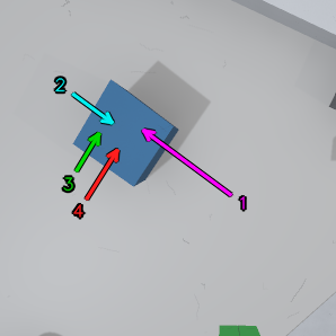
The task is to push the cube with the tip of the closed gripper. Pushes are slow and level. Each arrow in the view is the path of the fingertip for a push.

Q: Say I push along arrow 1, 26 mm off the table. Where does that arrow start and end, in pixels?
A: From [230, 194] to [144, 130]

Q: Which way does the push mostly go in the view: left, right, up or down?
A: left

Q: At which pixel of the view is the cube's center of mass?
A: [130, 136]

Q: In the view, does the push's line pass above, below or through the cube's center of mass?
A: Above it

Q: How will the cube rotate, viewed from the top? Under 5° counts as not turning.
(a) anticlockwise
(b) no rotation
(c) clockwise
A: a
